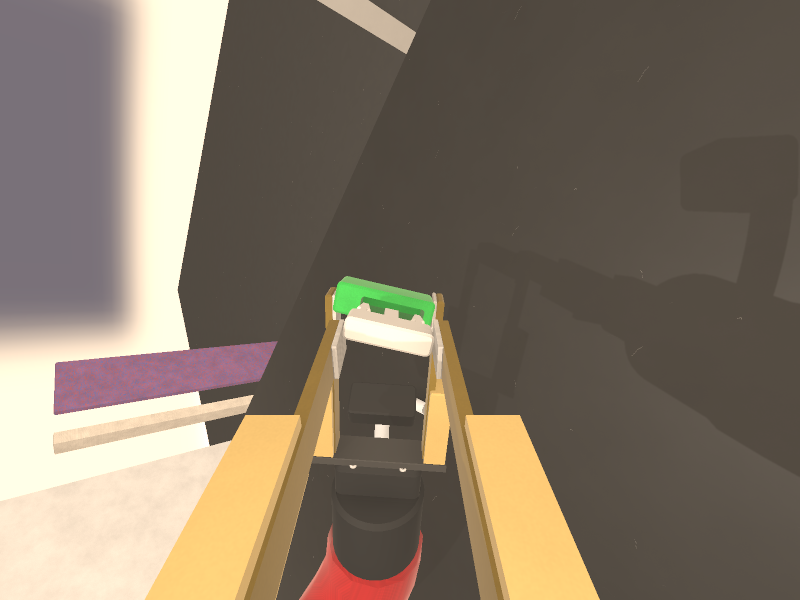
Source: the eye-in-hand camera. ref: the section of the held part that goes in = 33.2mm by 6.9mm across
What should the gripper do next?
It's lined up and straight, so slide it straight in.
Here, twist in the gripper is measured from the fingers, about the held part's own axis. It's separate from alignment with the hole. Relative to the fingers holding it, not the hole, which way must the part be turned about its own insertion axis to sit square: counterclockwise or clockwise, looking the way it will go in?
Counterclockwise
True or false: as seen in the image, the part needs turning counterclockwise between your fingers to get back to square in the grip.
True
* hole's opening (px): [391, 310]
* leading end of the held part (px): [390, 315]
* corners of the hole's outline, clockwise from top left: [361, 295], [425, 310], [421, 325], [358, 310]
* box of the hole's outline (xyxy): [358, 295, 425, 325]
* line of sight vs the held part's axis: 14°
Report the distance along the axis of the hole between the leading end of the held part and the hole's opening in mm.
Can't tell exactly when looking along the axis: about 0 to 20 mm. A side view would help.
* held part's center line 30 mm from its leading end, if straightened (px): [388, 332]
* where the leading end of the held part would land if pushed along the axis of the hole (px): [390, 309]
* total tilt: 0°
